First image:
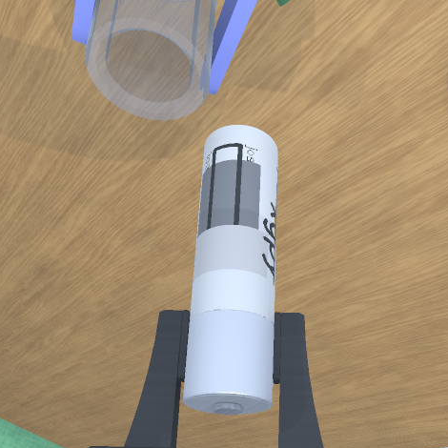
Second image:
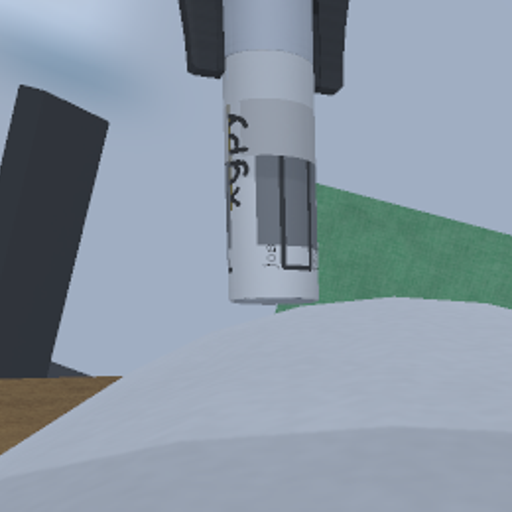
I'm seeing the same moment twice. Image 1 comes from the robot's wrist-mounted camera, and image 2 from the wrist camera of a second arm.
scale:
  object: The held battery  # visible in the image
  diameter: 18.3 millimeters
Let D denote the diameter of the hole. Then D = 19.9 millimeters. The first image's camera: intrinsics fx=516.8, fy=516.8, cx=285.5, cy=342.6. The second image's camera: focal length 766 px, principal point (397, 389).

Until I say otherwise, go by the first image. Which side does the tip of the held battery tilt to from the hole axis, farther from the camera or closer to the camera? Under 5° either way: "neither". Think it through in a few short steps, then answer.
If it were straight, the held battery would be seen about 49° from end-on
It's seen about 49° from end-on
Its back end leans 49 - 49 = 0°
=> neither
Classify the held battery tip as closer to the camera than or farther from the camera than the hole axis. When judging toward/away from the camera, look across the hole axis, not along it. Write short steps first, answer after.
The first image: tip at (241, 150), hole at (148, 74)
The second image: tip at (274, 302), hole at (394, 351)
Let g be the gap along the axis, d the offset away from the first image's camera, and s the offset to the right in the first image
s ≈ 23.4 mm
In the first image it looks 10.9 mm out along the axis: 0.69 g + 0.72 d - 0.09 s = 10.9
In the second image it looks 10.5 mm out along the axis: 1.0 g + 0.01 d = 10.5
Solving: g = 10.4 mm, d = 8.1 mm
=> Farther
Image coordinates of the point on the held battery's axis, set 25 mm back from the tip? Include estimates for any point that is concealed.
(236, 237)
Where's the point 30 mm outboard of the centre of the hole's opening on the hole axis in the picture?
(133, 179)
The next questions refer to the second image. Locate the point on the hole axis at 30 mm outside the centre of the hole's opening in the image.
(392, 202)
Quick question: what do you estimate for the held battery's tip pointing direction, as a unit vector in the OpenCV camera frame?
[0.02, 1.00, 0.05]
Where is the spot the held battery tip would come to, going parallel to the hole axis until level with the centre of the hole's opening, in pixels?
(275, 353)
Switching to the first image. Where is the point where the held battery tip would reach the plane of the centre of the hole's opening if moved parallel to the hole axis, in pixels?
(243, 118)
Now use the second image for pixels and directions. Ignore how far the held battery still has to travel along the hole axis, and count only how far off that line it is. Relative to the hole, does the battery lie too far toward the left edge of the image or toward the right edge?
It lies too far toward the left edge.
